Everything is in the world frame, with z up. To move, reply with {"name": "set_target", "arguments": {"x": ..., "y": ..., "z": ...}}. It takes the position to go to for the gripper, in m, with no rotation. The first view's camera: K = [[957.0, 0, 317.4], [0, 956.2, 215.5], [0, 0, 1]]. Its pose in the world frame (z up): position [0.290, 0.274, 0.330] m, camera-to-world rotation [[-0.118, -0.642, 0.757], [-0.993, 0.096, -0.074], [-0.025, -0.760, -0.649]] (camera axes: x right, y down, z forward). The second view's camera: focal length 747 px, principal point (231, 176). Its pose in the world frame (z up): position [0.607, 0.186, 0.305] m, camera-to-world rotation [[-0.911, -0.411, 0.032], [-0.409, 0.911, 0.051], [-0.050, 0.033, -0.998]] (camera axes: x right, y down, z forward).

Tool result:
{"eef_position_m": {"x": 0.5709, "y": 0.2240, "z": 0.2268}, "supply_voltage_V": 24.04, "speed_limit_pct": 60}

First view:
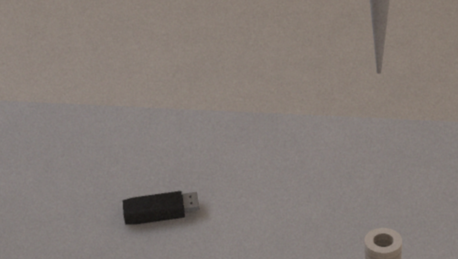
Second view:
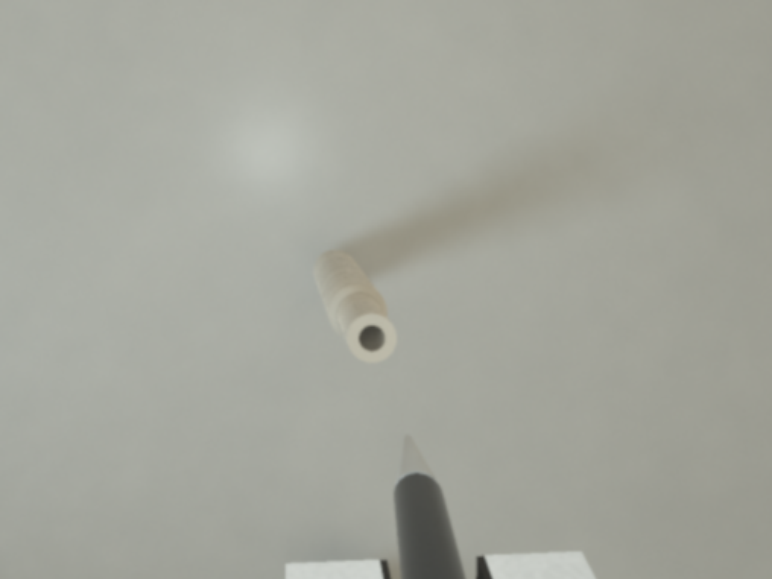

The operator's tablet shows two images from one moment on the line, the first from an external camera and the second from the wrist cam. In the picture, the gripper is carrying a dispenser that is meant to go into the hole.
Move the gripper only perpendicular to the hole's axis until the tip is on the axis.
{"name": "set_target", "arguments": {"x": 0.5687, "y": 0.2215, "z": 0.2268}}
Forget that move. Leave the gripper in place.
{"name": "set_target", "arguments": {"x": 0.5709, "y": 0.2240, "z": 0.2268}}
